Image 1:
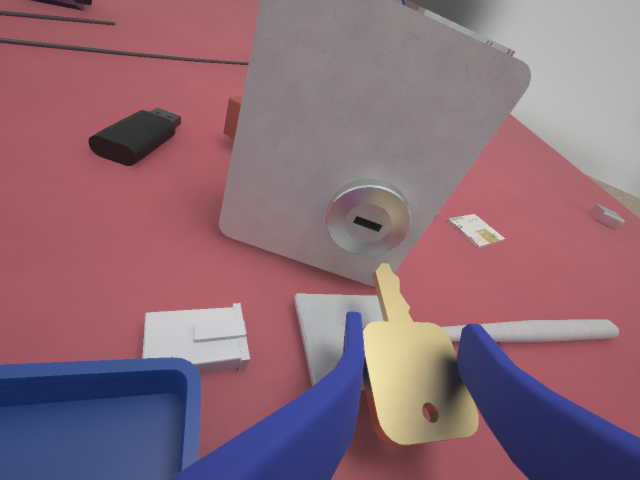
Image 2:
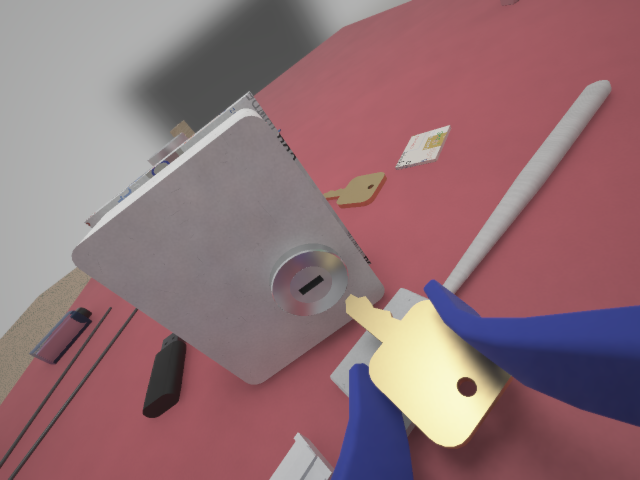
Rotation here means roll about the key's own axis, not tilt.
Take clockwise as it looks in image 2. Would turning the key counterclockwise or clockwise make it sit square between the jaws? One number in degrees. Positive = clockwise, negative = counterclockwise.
-19

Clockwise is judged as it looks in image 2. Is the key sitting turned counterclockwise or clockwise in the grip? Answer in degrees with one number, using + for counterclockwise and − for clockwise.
-19

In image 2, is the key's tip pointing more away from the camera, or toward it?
away

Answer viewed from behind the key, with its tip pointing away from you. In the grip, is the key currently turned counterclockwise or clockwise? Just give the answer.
clockwise
